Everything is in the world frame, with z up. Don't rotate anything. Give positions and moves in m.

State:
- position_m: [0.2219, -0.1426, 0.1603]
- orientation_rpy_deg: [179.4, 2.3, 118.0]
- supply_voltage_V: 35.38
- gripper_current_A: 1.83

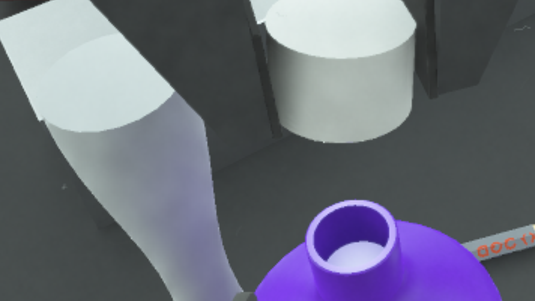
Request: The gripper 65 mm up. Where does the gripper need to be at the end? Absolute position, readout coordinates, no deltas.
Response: [0.2219, -0.1426, 0.2253]
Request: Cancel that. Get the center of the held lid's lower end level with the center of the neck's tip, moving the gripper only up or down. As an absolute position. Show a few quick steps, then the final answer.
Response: Now at [0.2219, -0.1426, 0.1603]
Move by [0.0000, 0.0000, -0.0256]
x: 0.2219 + 0.0000 = 0.2219
y: -0.1426 + 0.0000 = -0.1426
z: 0.1603 - 0.0256 = 0.1347
=> [0.2219, -0.1426, 0.1347]
